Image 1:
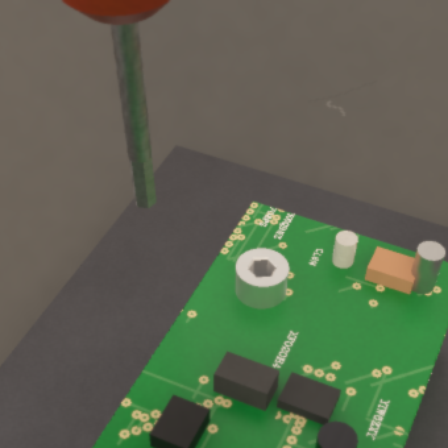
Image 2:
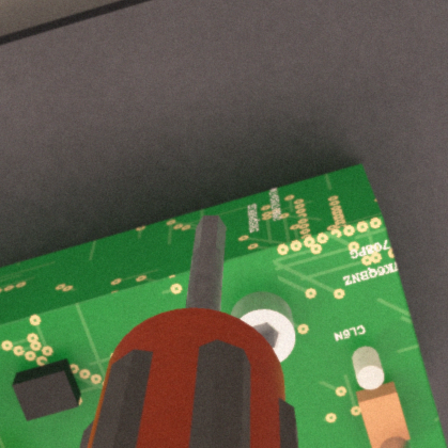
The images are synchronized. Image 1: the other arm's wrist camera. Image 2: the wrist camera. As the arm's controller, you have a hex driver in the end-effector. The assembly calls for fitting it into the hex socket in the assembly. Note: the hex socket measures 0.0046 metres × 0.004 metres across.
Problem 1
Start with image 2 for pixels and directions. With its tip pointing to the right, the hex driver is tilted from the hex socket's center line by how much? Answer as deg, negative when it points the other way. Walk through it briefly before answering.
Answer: Tip at (211, 226)
30 mm back along its center line: (199, 343)
If it were straight, that would be at (211, 341)
The difference has a component of 12.0 px to the left
At about 9.87 px/mm, that's 12.0 / 9.87 = 1.2 mm
Its tail end leans asin(1.2 / 30) = 2° that way, so its tip points to the right
Answer: 2
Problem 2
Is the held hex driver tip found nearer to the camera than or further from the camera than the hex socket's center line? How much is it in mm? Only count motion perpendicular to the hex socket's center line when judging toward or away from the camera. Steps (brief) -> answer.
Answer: Image 2: tip at (211, 226), hex socket at (263, 338)
Image 1: tip at (145, 202), hex socket at (262, 267)
Let g be the gap along the axis, d the offset away from image 2's camera, and s the offset to the right in image 2
s ≈ -6.1 mm
In image 2 it looks -14.6 mm out along the axis: 0.48 g + 0.88 d + 0.04 s = -14.6
In image 1 it looks 9.5 mm out along the axis: 0.7 g - 0.39 d + 0.6 s = 9.5
Solving: g = 7.4 mm, d = -20.4 mm
Answer: 20.4 mm nearer
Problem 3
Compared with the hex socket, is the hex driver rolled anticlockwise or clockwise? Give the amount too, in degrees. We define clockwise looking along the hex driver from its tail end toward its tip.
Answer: 16° clockwise
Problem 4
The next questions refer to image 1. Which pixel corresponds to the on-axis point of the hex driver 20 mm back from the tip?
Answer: (133, 101)
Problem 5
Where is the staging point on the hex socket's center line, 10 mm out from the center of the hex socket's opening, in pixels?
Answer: (265, 223)
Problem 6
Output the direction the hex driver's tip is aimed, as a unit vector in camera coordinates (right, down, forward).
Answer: [0.01, 0.59, 0.81]
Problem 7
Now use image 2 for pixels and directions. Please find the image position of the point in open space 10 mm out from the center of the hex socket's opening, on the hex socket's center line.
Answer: (266, 375)
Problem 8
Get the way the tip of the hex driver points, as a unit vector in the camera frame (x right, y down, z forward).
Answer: [0.00, -0.31, 0.95]
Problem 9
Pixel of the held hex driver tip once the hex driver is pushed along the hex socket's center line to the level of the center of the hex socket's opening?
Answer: (211, 205)
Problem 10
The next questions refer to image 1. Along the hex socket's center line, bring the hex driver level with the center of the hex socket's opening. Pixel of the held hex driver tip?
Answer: (148, 233)
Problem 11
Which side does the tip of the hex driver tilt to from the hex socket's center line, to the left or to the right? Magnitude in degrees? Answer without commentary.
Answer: 1° right
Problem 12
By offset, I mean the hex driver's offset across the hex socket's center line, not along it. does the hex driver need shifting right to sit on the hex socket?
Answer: yes
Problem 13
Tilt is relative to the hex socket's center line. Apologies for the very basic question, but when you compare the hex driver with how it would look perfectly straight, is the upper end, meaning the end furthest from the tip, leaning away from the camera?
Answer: No
